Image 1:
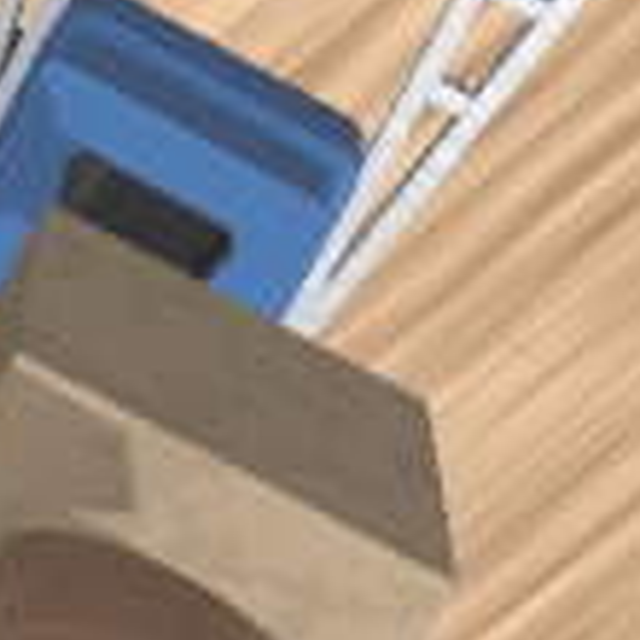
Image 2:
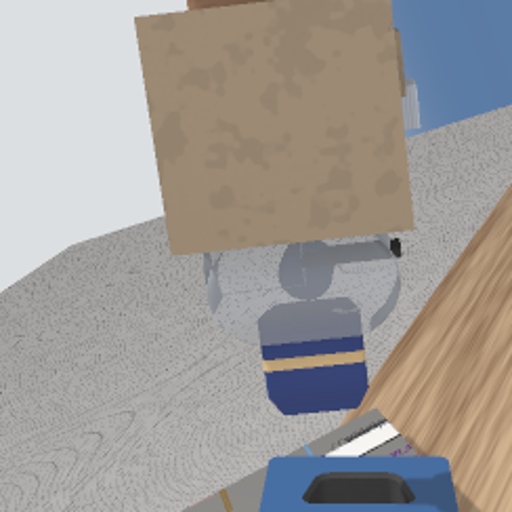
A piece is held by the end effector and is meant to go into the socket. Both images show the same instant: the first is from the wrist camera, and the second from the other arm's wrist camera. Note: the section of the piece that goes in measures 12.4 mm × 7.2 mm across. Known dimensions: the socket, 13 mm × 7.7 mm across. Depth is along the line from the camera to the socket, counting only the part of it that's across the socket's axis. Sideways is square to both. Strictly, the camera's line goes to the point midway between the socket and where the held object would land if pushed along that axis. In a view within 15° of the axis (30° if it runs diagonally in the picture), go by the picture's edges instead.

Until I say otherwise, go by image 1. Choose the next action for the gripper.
Swing the piece's rear end 6.5° left, pivoting on its tip. Move the piece 5 mm left. Then push it straight in.
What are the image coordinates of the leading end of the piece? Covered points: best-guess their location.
[169, 311]
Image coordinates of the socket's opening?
[132, 239]
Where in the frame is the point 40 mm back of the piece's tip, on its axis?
[152, 553]
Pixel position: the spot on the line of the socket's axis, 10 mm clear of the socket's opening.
[114, 277]
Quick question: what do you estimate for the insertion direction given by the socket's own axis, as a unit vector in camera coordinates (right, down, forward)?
[0.14, -0.11, 0.98]
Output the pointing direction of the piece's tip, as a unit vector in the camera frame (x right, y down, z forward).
[0.04, -0.17, 0.99]
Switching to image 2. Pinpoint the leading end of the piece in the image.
[322, 403]
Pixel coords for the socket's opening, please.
[358, 487]
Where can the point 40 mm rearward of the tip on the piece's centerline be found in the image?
[280, 82]
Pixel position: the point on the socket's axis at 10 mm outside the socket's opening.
[358, 413]
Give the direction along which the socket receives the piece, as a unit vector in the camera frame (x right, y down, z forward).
[0.00, 0.98, 0.22]
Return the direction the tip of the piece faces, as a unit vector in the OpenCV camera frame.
[0.11, 0.97, 0.22]
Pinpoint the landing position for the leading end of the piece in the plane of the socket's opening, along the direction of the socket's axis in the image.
[322, 488]
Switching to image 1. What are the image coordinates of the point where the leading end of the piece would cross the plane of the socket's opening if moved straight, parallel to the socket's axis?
[187, 266]
